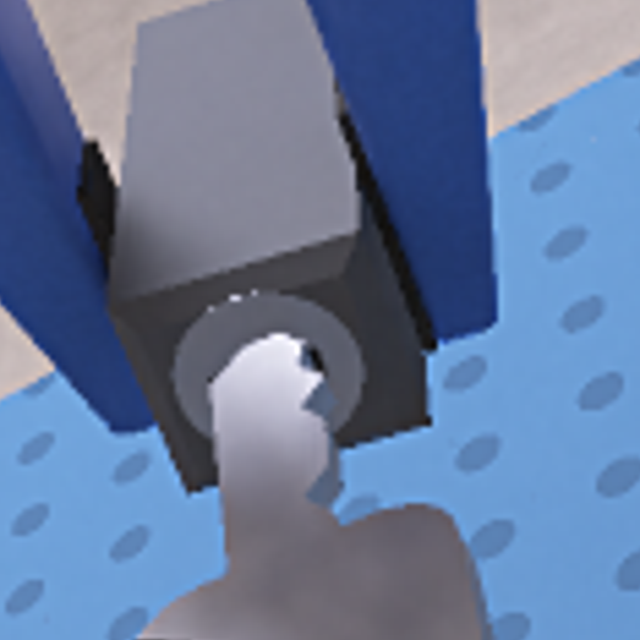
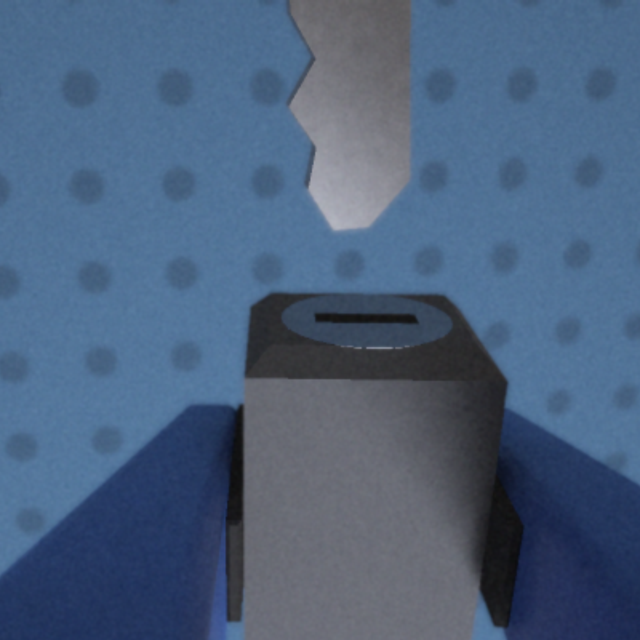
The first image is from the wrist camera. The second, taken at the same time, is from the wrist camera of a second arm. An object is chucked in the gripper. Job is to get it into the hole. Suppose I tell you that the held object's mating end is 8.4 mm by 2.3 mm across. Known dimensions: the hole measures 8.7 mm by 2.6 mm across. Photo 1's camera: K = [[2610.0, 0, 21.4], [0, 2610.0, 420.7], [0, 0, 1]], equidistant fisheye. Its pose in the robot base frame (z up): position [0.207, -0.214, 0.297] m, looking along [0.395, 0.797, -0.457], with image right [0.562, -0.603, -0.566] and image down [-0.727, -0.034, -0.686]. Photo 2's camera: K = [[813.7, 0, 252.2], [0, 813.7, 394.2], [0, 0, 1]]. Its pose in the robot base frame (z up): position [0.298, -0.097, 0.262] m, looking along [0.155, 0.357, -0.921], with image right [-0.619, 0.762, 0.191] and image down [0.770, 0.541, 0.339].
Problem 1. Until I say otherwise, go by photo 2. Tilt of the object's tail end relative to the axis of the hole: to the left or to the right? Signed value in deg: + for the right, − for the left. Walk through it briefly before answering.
Tip at (348, 225)
10 mm back along its center line: (344, 77)
If it were straight, that would be at (355, 76)
The difference has a component of 11.5 px to the left
At about 14.95 px/mm, that's 11.5 / 14.95 = 0.8 mm
Its tail end leans asin(0.8 / 10) = 5° that way, so its tip points to the right
Final answer: -5
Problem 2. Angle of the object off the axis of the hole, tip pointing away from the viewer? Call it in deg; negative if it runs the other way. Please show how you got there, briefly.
If it were straight, the object would be seen about 78° from end-on
It's seen about 76° from end-on
Its tail end leans 78 - 76 = 2° toward the viewer, so its tip points away from the viewer
Final answer: 2
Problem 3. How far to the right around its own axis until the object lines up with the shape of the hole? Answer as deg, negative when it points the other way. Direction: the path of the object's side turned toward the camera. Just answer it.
-6
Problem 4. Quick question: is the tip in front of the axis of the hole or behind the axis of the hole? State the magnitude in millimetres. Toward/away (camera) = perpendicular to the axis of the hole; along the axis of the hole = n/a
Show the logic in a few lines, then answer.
Photo 2: tip at (348, 225), hole at (365, 318)
Photo 1: tip at (268, 352), hole at (268, 375)
Let g be the gap along the axis, d the offset away from photo 2's camera, and s the offset to the right in photo 2
s ≈ -1.8 mm
In photo 2 it looks 6.7 mm out along the axis: 0.95 g + 0.32 d = 6.7
In photo 1 it looks -1.6 mm out along the axis: 0.52 g + 0.83 d + 0.2 s = -1.6
Solving: g = 9.6 mm, d = -7.5 mm
Final answer: 7.5 mm in front
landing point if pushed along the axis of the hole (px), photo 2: (341, 348)
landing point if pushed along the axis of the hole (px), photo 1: (269, 287)
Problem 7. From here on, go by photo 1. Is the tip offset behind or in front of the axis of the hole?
in front
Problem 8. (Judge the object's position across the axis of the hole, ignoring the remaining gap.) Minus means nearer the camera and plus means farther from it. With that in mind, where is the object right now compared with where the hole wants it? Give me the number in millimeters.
-7.7 mm
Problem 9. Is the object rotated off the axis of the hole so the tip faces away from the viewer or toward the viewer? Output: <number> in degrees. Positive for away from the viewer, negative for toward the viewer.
3
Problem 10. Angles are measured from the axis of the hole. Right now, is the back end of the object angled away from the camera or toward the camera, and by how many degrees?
Toward the camera, 3 degrees
